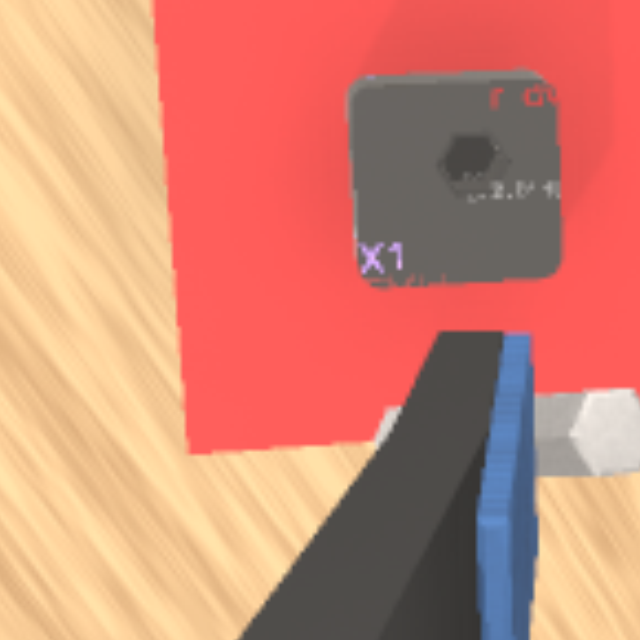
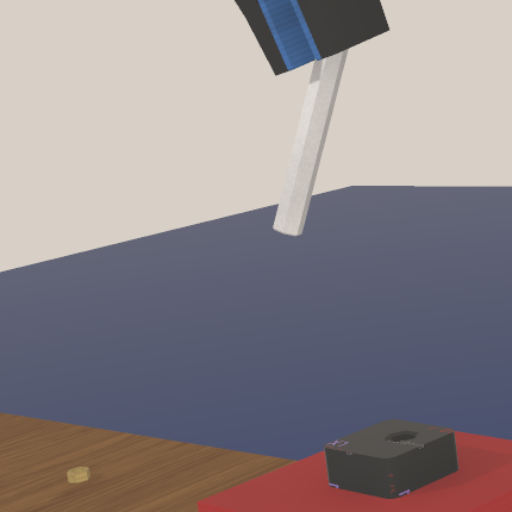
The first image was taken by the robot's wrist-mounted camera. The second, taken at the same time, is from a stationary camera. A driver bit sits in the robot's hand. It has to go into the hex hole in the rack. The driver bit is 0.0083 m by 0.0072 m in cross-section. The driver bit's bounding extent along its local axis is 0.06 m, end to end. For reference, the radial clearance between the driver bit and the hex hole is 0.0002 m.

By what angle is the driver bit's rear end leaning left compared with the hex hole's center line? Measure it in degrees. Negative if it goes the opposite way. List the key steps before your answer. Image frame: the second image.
Tip at (287, 232)
50 mm back along its center line: (330, 57)
If it were straight, that would be at (263, 52)
The difference has a component of 66.6 px right
At about 3.71 px/mm, that's 66.6 / 3.71 = 18.0 mm
Its rear end leans asin(18.0 / 50) = 21° that way, so its tip points left
So: -21
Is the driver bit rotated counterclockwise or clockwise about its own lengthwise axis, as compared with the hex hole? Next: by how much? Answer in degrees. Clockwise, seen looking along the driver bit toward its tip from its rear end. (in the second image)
0 degrees
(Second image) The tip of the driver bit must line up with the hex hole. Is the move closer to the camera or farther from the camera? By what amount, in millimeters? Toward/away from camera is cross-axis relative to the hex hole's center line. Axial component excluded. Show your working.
Tip at (287, 232), hex hole at (401, 436)
Gap along the axis ≈ 63.5 mm
Pushed straight in, it lands at (316, 450)
Its miss has a component of 2.2 px closer to the camera
Scale that way ≈ 1.02 px/mm
Offset = 2.2 / 1.02 = 2.2 mm
So: farther, 2.2 mm
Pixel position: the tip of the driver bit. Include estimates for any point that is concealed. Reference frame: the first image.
(407, 438)
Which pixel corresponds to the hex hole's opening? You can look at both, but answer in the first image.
(473, 164)
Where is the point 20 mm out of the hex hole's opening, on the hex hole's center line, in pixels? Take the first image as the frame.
(488, 188)
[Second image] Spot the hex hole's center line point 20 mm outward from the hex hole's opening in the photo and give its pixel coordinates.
(393, 369)
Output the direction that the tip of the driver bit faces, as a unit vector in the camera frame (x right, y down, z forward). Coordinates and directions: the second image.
[-0.26, 0.96, 0.12]
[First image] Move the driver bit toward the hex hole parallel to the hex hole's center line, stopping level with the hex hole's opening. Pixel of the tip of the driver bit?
(376, 310)
